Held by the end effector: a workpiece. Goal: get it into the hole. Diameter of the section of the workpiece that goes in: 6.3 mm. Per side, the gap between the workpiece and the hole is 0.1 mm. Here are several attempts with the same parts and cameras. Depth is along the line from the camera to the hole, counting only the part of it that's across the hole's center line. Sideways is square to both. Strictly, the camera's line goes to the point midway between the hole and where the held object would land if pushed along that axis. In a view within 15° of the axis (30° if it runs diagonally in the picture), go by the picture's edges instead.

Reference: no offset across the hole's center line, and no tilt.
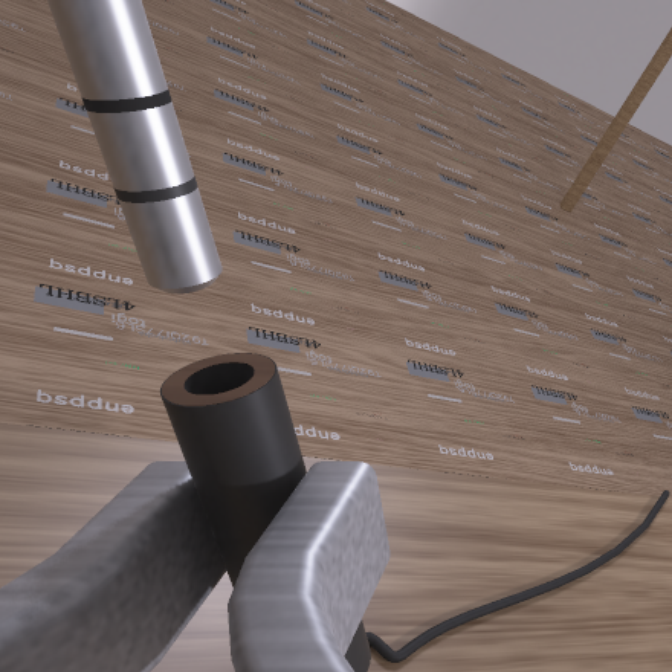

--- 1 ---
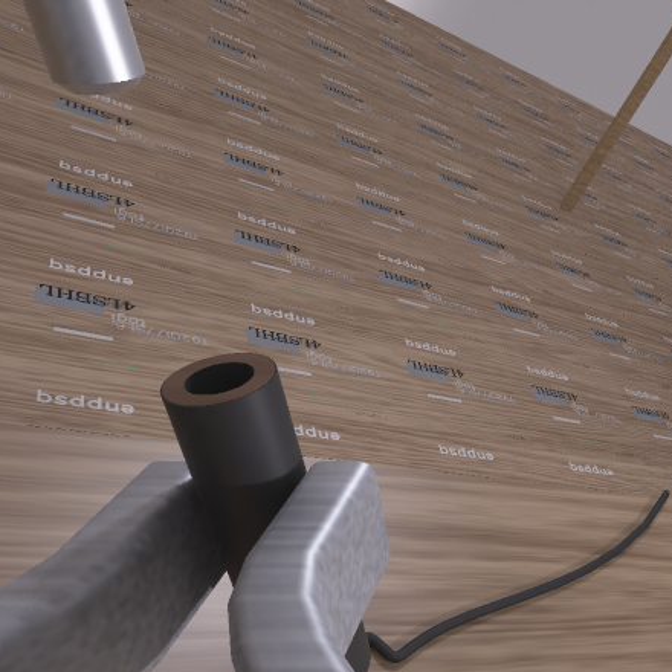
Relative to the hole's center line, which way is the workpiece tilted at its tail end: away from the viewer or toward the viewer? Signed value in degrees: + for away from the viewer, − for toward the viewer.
-2
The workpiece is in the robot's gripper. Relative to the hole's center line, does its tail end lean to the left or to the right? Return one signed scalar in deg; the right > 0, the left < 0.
0
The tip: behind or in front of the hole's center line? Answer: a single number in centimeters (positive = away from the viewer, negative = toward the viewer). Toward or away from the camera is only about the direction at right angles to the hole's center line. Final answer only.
-0.43

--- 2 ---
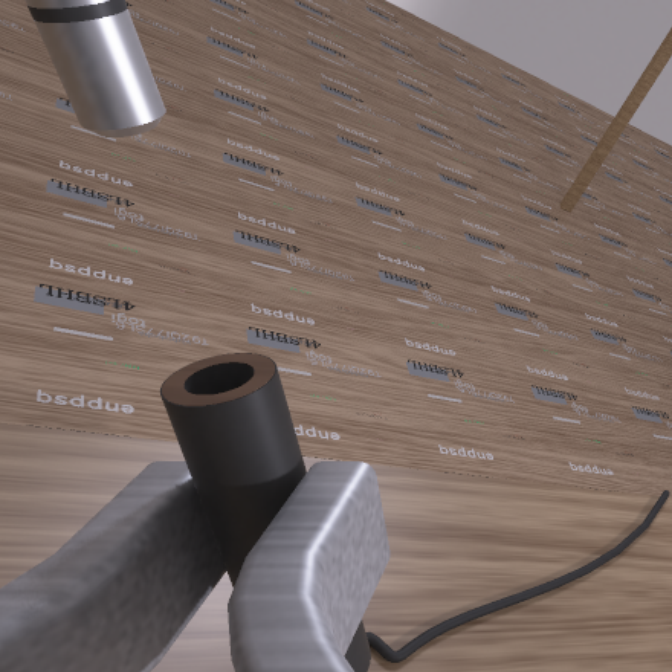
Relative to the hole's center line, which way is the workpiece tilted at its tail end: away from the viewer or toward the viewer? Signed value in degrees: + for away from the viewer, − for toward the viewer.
-5
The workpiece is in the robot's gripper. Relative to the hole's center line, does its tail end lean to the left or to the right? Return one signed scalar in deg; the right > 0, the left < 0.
-4
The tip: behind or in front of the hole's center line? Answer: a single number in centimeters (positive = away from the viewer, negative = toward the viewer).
-0.16
